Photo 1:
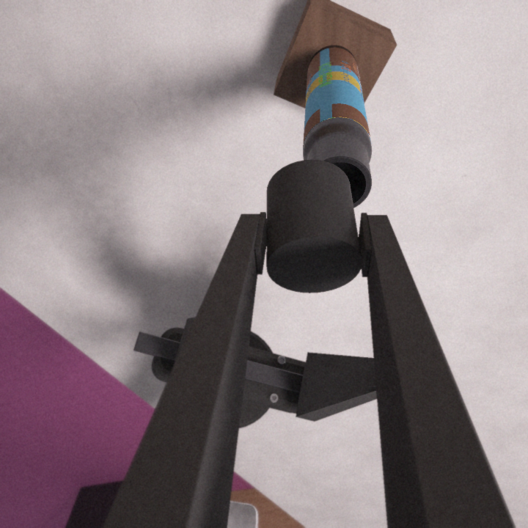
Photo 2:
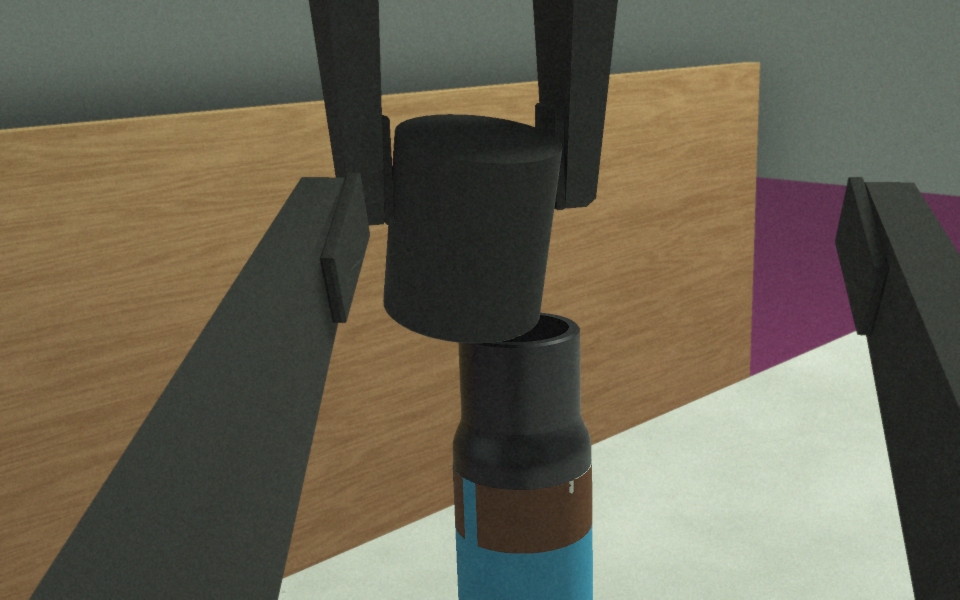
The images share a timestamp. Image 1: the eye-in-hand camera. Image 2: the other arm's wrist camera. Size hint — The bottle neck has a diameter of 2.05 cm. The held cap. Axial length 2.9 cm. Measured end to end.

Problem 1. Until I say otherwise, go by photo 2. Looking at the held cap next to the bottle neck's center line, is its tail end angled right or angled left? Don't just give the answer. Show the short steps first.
Leading end at [461, 308]
20 mm back along its center line: [473, 193]
If it were straight, that would be at [456, 187]
The difference has a component of 16.5 px right
At about 6.3 px/mm, that's 16.5 / 6.3 = 2.6 mm
Its tail end leans asin(2.6 / 20) = 7° that way, so its leading end points left
Final answer: Right
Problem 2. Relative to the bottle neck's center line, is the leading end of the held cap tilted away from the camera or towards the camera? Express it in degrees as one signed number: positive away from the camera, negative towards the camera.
10
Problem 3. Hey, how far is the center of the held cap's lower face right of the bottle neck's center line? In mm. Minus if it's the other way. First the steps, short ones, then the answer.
Leading end at [461, 308], bottle neck at [518, 327]
Gap along the axis ≈ 4.2 mm
Pushed straight on, it lands at [462, 332]
Its miss has a component of 56.3 px left
Scale that way ≈ 5.99 px/mm
Offset = 56.3 / 5.99 = 9.4 mm
Final answer: -9.4
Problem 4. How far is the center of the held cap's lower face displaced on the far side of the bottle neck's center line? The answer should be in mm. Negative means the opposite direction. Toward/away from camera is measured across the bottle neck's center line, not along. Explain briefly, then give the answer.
Photo 2: leading end at [461, 308], bottle neck at [518, 327]
Photo 1: leading end at [308, 191], bottle neck at [338, 186]
Let g be the gap along the axis, d the offset away from photo 2's camera, and s the offset to the right in photo 2
s ≈ -9.4 mm
In photo 2 it looks 3.4 mm out along the axis: 0.96 g + 0.28 d + 0.01 s = 3.4
In photo 1 it looks 0.9 mm out along the axis: 0.53 g - 0.78 d + 0.33 s = 0.9
Solving: g = 4.3 mm, d = -2.2 mm
Final answer: -2.2
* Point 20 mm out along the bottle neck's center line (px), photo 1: [341, 224]
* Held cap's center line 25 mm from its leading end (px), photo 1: [313, 255]
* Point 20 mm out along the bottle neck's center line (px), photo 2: [515, 209]
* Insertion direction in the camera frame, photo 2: [0.03, 0.97, 0.25]
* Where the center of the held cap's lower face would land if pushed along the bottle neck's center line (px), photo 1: [308, 184]
